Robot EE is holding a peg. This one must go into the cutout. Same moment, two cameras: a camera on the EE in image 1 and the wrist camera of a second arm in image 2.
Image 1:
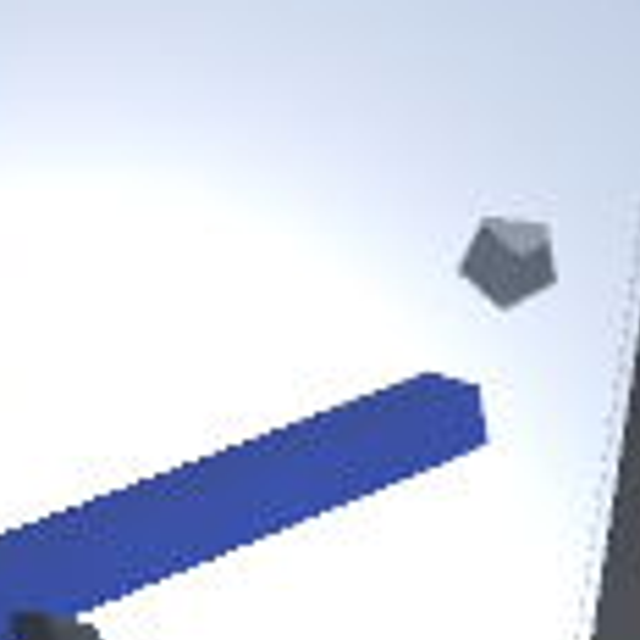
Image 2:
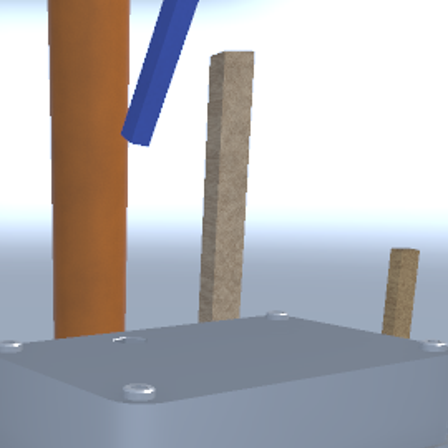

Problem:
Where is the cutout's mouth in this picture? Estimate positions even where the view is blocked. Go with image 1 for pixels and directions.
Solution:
[509, 261]

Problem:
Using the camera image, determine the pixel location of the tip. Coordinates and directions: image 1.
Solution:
[449, 416]

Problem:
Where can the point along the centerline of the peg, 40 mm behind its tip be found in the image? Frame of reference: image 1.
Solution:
[70, 568]

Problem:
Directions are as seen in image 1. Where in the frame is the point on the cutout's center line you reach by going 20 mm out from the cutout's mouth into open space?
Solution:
[486, 326]

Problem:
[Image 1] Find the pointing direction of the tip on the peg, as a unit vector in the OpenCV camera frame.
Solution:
[0.73, -0.26, 0.63]

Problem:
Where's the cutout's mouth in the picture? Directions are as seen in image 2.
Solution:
[130, 340]

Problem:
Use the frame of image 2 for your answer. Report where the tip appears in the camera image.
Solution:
[136, 139]

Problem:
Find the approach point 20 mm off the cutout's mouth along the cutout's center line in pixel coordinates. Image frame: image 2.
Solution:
[132, 250]

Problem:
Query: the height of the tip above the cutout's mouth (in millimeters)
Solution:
43.1 mm

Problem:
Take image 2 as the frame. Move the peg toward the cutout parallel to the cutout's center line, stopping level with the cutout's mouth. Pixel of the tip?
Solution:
[132, 340]

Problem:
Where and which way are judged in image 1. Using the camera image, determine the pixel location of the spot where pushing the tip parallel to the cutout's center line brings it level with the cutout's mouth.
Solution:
[503, 261]

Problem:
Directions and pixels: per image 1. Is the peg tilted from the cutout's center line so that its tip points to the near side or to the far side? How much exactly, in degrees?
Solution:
near side, 7 deg
